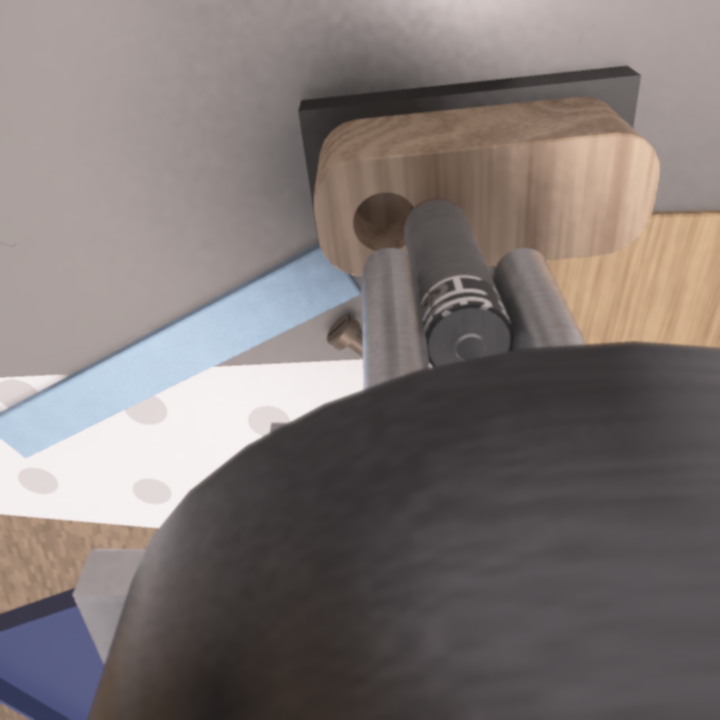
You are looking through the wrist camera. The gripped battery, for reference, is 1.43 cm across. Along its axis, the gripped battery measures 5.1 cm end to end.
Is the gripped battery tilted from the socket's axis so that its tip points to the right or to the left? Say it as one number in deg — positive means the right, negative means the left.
-1
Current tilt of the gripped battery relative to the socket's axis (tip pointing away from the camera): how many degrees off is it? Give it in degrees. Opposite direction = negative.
4
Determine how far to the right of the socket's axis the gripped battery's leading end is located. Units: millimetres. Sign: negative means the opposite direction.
11
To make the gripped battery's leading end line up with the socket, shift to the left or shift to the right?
Left
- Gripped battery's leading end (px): [435, 228]
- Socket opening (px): [385, 223]
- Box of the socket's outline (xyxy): [352, 192, 417, 252]
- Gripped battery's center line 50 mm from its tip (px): [469, 344]
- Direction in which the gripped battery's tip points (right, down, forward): [0.00, -0.53, 0.85]
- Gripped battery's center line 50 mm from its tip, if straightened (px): [464, 364]
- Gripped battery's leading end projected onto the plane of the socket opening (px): [434, 222]
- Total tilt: 4°
